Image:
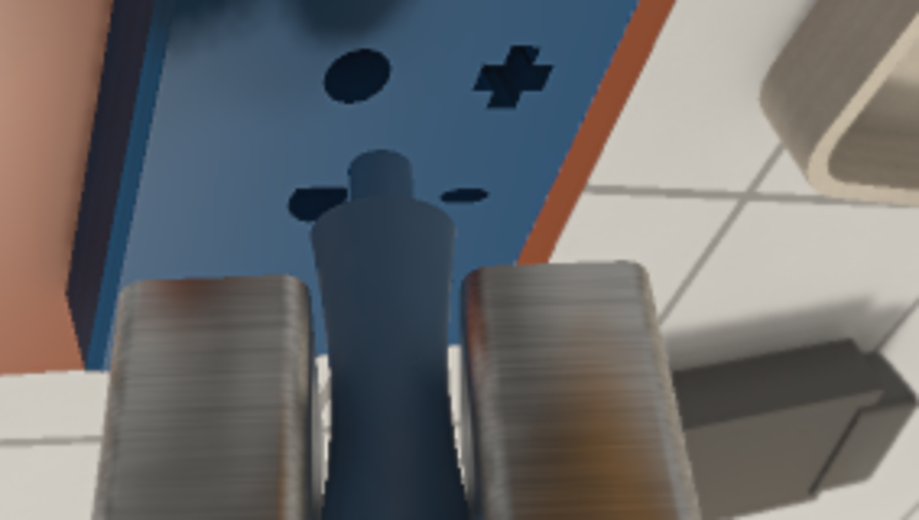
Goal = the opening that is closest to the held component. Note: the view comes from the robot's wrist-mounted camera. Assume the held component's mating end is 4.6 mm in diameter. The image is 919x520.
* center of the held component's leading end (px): (380,167)
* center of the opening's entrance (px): (357,76)
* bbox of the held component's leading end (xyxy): [348, 149, 412, 184]
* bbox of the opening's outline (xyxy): [323, 49, 390, 103]
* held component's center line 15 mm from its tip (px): (388,356)
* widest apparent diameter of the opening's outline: 70 px
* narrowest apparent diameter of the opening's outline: 50 px
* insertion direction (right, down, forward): [-0.32, -0.77, 0.56]
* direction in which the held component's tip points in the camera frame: [-0.05, -0.90, 0.44]
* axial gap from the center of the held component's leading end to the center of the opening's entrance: 0.0086 m
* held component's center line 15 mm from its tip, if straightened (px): (449,326)
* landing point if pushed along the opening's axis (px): (345,86)
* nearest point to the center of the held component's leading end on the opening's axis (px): (393,157)
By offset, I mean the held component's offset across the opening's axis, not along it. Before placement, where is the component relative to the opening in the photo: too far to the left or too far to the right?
It's too far to the left.
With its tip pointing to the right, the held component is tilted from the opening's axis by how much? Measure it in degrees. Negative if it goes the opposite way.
17.6
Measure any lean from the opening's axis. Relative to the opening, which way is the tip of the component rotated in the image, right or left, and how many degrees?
Right, 17.6 degrees
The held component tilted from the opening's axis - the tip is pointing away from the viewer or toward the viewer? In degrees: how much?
5.9° toward
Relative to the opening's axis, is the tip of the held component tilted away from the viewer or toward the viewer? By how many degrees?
5.9° toward
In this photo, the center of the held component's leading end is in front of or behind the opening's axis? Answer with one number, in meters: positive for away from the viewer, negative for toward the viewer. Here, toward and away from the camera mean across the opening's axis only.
0.0004
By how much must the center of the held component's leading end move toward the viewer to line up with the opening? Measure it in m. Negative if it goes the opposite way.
0.0004
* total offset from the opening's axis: 0.0012 m
